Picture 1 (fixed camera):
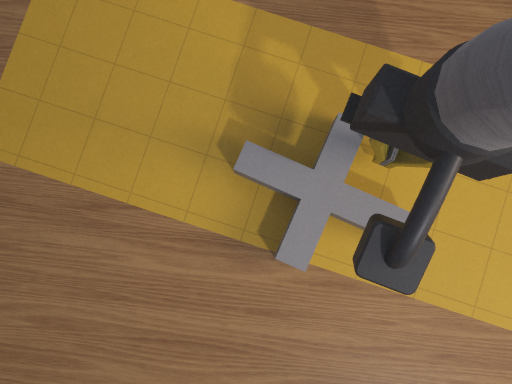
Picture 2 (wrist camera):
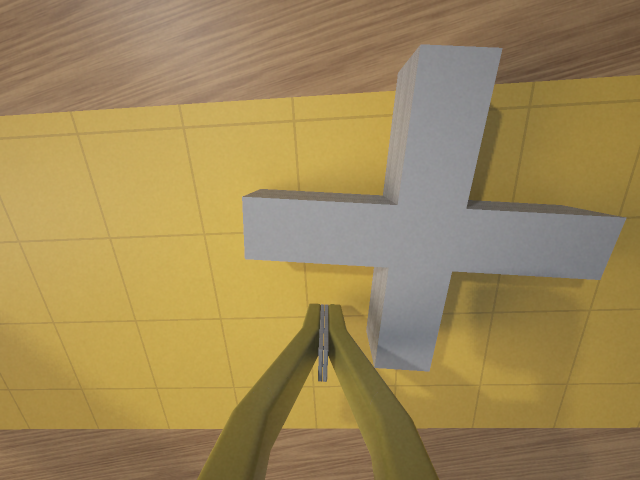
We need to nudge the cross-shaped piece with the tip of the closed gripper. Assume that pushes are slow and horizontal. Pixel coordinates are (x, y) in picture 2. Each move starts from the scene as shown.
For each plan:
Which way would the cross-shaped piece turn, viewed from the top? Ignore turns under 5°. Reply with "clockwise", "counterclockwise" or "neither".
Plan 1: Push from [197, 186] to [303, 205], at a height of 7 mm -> neither
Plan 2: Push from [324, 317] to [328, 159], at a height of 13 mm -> clockwise
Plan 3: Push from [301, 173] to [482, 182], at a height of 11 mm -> clockwise
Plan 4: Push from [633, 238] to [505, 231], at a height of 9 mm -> neither
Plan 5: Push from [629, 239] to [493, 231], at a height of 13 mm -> neither
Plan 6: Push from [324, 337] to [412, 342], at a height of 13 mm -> counterclockwise
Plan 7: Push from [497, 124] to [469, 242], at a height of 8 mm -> clockwise
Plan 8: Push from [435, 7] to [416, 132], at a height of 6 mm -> neither
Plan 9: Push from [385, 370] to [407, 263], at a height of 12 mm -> neither
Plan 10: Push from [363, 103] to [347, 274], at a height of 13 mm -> counterclockwise
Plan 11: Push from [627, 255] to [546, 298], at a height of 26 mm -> clockwise
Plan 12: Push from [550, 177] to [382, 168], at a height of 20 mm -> counterclockwise
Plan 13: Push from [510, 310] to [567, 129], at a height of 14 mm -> counterclockwise
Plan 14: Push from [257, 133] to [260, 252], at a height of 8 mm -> counterclockwise
